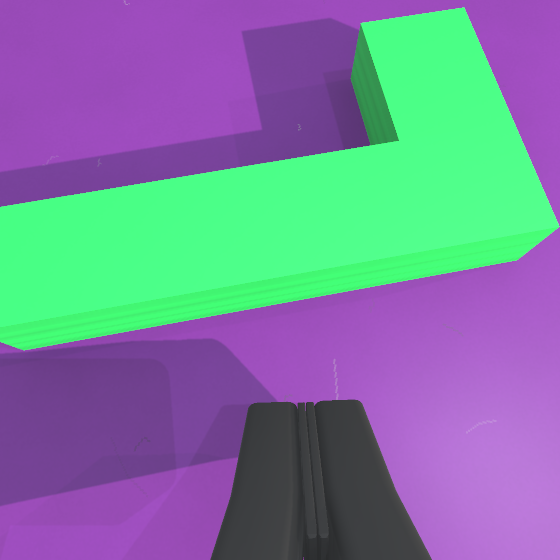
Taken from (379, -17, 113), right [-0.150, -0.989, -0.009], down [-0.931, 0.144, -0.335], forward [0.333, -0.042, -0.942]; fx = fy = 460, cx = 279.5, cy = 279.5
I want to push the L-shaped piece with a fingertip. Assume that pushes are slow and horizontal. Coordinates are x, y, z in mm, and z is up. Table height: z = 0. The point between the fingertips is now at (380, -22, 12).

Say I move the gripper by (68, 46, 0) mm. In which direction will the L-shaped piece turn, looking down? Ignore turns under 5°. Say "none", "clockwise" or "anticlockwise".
clockwise

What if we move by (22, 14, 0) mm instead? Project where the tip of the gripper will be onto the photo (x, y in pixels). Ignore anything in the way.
(226, 344)
